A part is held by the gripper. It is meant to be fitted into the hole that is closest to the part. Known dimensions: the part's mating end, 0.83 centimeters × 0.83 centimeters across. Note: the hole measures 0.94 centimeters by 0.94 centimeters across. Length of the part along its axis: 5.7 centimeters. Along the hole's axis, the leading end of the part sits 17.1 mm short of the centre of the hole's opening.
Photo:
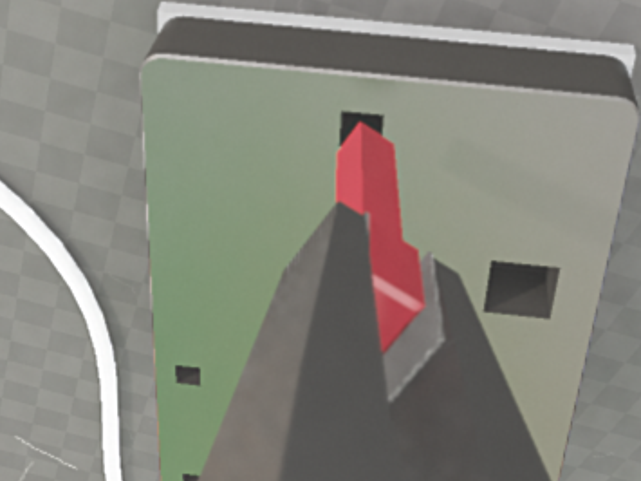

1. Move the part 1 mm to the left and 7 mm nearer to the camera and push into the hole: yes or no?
No. That move goes the wrong way. Tilt the part's tail end 4° to the left and 9° further from the camera, pivoting on its tip. Turn it 31° anticlockwise, as seen from its tail end. Shift the part 1 mm to the left and 7 mm further from the camera. Then push it straight in.
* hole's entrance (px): (361, 130)
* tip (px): (365, 148)
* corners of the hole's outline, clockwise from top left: (340, 110), (384, 114), (381, 150), (338, 146)
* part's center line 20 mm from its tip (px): (367, 196)
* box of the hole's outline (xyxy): [338, 110, 384, 150]
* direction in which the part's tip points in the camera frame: [0.00, -0.35, 0.94]
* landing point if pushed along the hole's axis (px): (371, 103)
